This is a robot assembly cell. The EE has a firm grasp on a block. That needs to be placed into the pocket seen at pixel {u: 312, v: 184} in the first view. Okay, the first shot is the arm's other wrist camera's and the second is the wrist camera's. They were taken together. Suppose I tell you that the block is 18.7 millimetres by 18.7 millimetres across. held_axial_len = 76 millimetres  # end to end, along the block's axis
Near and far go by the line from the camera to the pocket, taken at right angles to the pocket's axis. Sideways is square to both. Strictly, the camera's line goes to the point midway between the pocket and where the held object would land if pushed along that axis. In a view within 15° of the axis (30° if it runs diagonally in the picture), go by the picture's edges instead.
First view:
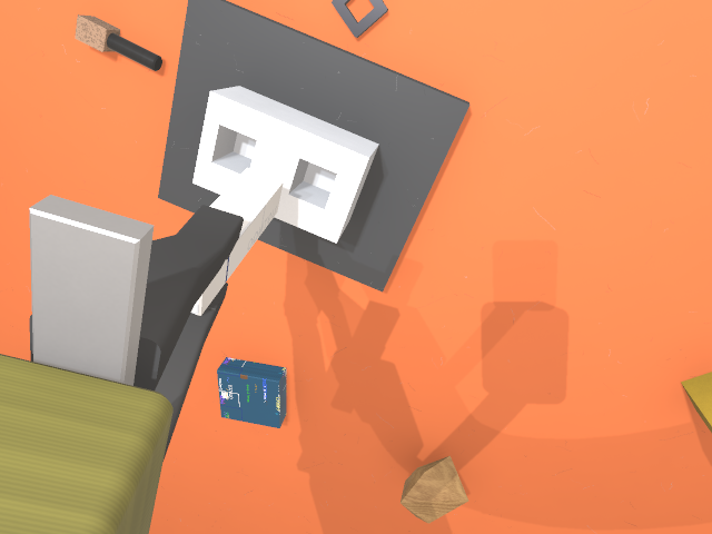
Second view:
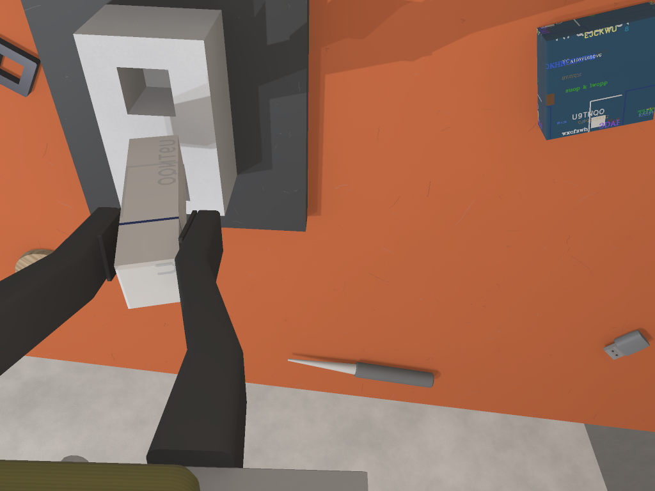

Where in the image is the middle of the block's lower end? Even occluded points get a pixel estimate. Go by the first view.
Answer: x=263, y=189

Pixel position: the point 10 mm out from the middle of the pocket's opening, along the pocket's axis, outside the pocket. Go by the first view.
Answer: x=307, y=189

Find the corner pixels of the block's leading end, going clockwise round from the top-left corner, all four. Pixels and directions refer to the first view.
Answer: x=249, y=168, x=281, y=182, x=276, y=209, x=245, y=196

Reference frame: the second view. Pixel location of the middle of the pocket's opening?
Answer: x=147, y=92

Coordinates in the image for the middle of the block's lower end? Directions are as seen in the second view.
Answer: x=158, y=155

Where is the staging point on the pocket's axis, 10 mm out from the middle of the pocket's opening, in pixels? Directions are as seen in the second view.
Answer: x=139, y=103

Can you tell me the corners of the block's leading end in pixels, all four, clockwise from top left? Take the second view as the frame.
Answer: x=132, y=139, x=175, y=135, x=182, y=170, x=141, y=175

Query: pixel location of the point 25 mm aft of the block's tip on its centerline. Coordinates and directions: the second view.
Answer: x=156, y=190

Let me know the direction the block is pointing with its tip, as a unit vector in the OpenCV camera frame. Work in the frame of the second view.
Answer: [-0.21, -0.65, 0.73]

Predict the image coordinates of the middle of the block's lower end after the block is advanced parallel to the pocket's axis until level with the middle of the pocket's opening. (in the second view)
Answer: x=169, y=134

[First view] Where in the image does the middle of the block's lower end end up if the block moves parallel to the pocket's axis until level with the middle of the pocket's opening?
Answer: x=275, y=180

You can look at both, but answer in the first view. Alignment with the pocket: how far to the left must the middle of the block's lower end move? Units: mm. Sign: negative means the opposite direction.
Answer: -20.1

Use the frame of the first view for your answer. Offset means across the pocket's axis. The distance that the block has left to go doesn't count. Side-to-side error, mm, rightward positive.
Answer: -20.1 mm

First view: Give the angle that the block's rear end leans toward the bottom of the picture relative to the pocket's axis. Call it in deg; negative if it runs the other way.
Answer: 13.5

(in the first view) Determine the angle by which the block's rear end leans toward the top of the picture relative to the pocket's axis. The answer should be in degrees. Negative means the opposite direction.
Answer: -13.5

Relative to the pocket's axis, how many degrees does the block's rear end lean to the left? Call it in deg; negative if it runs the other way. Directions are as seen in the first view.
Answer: 5.0

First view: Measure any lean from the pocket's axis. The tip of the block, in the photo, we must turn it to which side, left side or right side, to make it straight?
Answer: left

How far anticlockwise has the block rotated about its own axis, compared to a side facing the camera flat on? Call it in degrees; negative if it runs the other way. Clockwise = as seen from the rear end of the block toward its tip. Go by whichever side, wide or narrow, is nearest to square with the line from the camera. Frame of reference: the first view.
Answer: 23.7

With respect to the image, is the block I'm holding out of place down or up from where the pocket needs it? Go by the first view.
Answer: up
